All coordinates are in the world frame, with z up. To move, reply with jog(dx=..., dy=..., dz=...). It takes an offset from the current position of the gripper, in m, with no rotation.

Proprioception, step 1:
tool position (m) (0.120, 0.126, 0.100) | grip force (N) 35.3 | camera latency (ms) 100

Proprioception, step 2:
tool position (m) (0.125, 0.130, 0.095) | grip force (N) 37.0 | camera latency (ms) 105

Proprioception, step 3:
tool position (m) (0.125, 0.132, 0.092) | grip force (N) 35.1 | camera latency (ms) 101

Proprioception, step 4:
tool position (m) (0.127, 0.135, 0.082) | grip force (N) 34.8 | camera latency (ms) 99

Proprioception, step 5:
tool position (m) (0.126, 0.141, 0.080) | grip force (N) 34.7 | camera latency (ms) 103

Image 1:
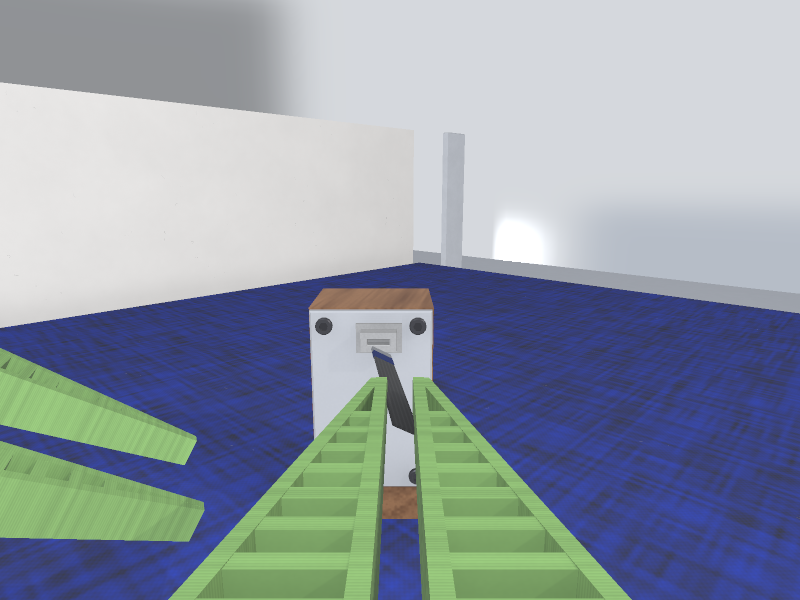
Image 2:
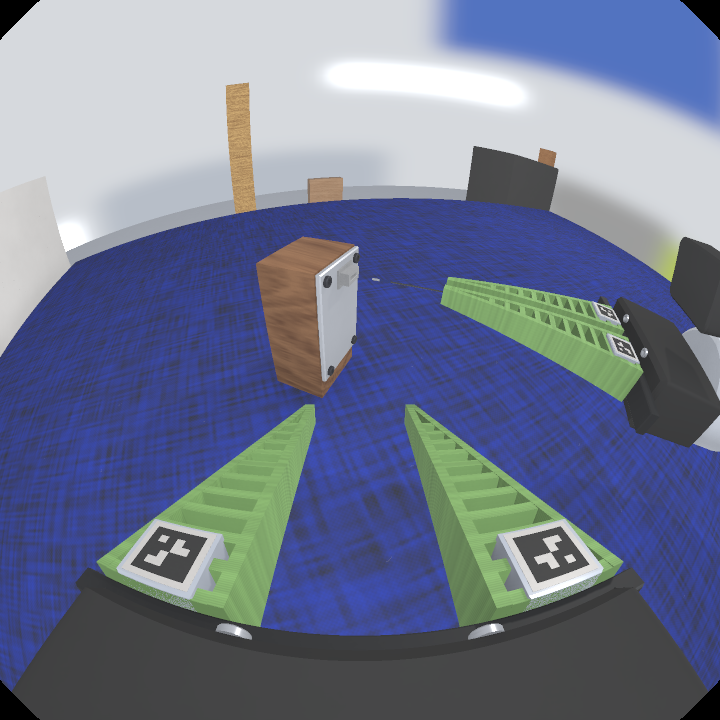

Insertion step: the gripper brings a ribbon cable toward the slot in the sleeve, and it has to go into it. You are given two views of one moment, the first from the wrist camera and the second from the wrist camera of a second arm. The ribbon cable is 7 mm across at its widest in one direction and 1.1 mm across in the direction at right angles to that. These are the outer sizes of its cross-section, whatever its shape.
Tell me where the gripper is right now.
(0.126, 0.141, 0.080)
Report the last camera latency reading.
103 ms
